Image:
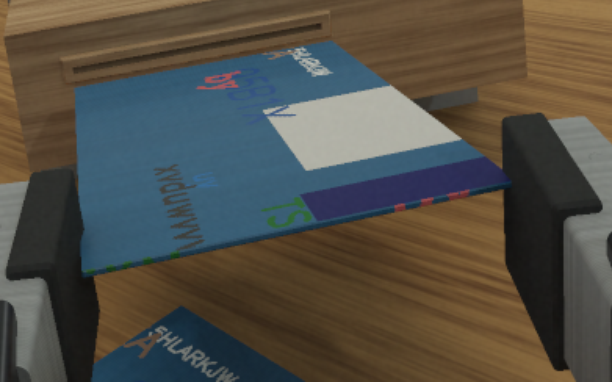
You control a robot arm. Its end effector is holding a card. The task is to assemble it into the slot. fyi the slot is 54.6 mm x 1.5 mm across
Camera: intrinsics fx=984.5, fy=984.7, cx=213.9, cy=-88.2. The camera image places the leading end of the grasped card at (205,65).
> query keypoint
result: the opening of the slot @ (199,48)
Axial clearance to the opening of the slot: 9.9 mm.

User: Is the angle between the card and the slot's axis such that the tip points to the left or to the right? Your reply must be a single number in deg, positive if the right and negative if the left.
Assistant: -3

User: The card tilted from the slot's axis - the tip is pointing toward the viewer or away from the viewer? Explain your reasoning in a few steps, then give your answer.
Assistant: If it were straight, the card would be seen about 23° from end-on
It's seen about 15° from end-on
Its back end leans 23 - 15 = 8° toward the viewer, so its tip points away from the viewer
Answer: away

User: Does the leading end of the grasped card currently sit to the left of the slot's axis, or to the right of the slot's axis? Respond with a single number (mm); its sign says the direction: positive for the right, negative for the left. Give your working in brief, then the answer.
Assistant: Tip at (205,65), slot at (199,48)
Gap along the axis ≈ 9.9 mm
Pushed straight in, it lands at (199,48)
Its miss has a component of 0.1 px to the right
Scale that way ≈ 4.64 px/mm
Offset = 0.1 / 4.64 = 0.0 mm
Answer: 0.0
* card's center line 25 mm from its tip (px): (225,96)
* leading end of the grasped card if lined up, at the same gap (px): (205,65)
